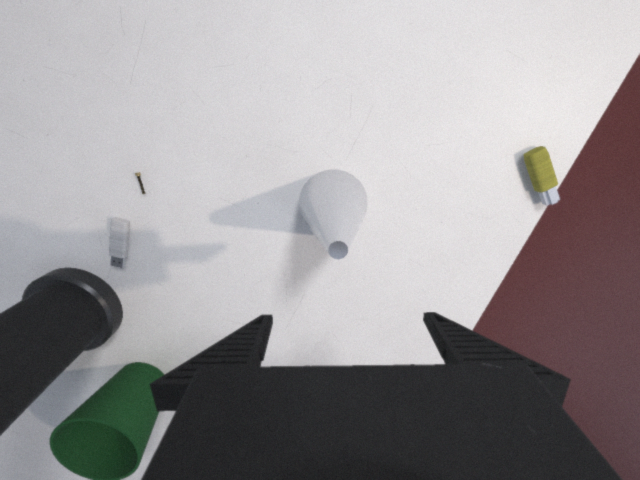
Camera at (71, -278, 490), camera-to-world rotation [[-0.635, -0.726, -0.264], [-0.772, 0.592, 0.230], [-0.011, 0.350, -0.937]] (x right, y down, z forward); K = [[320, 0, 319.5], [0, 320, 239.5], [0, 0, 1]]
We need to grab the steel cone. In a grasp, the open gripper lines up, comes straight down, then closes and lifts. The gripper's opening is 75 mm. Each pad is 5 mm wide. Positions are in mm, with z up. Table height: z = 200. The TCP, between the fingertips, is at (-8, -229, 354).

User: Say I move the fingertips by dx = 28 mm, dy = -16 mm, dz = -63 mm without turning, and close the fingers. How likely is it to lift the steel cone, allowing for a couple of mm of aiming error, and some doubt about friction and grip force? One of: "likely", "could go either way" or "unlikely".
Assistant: unlikely
